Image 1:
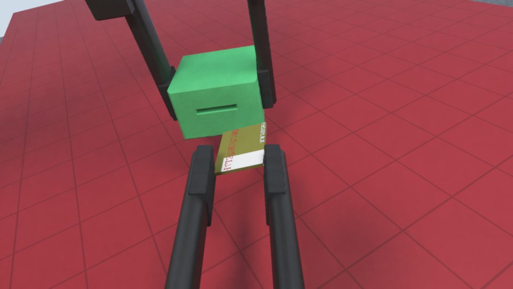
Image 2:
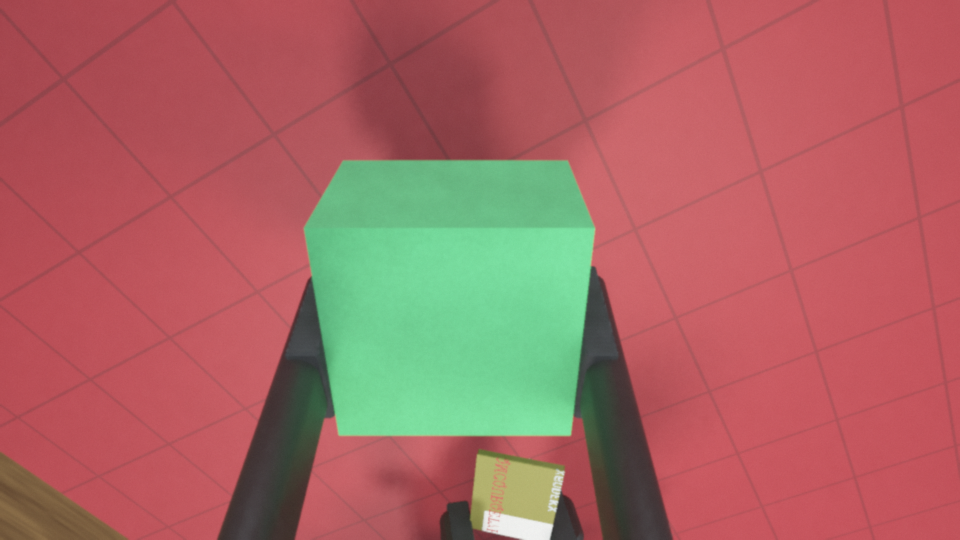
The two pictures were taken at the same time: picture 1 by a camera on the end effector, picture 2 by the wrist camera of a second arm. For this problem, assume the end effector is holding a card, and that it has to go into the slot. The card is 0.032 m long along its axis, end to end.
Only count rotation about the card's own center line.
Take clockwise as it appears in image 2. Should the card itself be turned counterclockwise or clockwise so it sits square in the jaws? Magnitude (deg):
19° counterclockwise
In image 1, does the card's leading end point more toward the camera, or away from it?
away
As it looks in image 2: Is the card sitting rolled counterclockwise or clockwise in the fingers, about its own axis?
clockwise
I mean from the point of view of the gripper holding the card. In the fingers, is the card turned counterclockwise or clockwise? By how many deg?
19° counterclockwise
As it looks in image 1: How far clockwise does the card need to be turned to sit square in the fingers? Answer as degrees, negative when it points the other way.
19
